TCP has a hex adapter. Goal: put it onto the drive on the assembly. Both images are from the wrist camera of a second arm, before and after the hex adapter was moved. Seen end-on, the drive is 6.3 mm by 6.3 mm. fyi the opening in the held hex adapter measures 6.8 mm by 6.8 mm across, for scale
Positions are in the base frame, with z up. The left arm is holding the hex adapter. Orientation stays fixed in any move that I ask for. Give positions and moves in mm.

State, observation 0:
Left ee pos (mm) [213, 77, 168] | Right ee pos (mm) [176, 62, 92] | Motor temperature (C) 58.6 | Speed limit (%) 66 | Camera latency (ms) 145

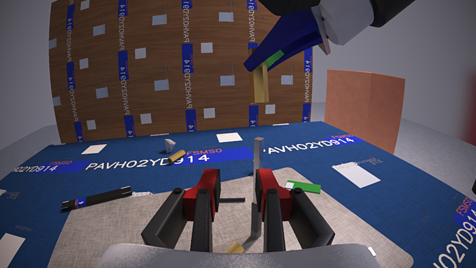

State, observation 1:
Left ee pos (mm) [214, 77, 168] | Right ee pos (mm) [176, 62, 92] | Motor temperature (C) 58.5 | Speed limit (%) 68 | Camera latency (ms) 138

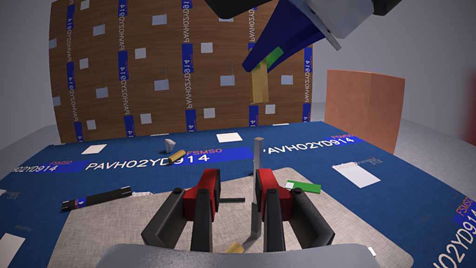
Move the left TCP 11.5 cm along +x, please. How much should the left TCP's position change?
[115, 0, 0]
